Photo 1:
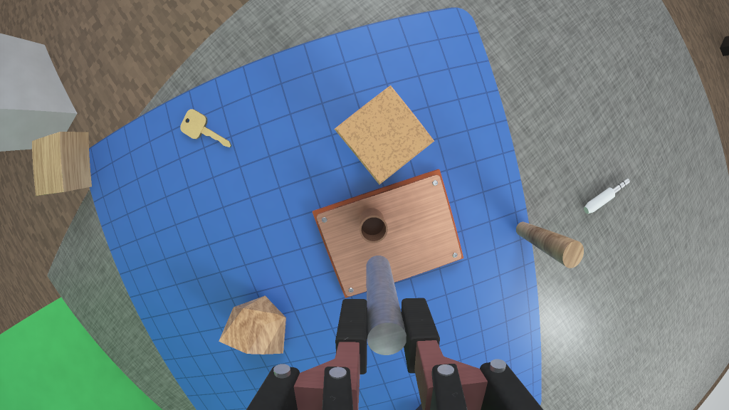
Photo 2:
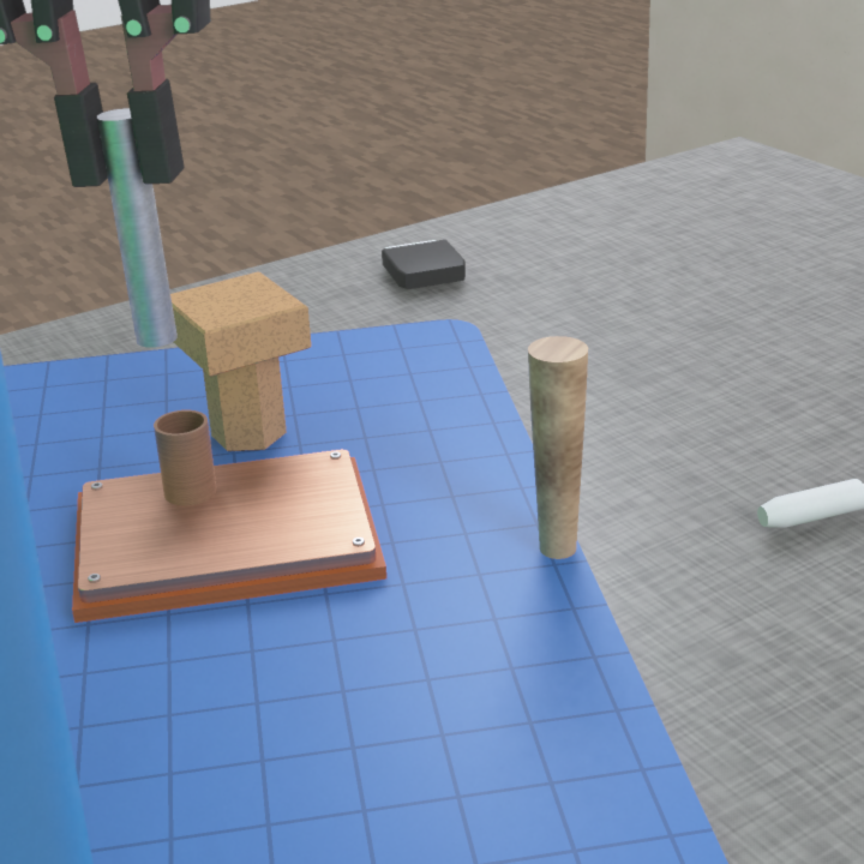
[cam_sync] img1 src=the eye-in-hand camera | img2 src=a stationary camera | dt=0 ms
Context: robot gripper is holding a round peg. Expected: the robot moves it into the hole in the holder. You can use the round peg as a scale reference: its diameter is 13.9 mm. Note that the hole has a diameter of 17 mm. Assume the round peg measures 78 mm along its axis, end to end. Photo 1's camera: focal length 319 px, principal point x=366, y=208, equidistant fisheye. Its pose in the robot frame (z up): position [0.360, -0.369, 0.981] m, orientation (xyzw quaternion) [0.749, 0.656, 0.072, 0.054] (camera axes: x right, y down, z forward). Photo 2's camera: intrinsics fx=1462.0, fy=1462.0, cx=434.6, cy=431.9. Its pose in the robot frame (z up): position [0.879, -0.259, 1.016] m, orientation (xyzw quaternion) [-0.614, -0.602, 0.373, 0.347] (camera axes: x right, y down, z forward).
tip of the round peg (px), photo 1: x=378, y=266
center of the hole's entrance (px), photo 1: x=373, y=229
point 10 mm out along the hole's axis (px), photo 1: x=374, y=233
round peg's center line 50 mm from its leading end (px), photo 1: x=382, y=305
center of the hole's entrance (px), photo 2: x=180, y=422
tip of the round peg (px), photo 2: x=156, y=339
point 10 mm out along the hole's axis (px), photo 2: x=177, y=397
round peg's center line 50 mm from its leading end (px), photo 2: x=133, y=198
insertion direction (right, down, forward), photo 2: [0.04, 0.88, 0.48]
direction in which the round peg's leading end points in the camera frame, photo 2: [0.07, 0.89, 0.46]
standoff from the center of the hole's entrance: 39.3 mm
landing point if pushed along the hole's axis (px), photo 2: x=171, y=439
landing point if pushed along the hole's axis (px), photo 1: x=374, y=247

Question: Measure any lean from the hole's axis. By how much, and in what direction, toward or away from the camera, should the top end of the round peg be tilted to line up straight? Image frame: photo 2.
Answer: 2° toward the camera

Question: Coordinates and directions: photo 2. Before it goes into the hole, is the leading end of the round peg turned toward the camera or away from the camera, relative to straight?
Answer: toward

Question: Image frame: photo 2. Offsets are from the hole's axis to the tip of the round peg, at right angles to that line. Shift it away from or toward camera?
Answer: Away

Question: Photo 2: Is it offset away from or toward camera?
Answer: Toward

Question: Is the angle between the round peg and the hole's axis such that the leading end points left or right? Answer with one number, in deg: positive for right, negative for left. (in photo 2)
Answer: 1
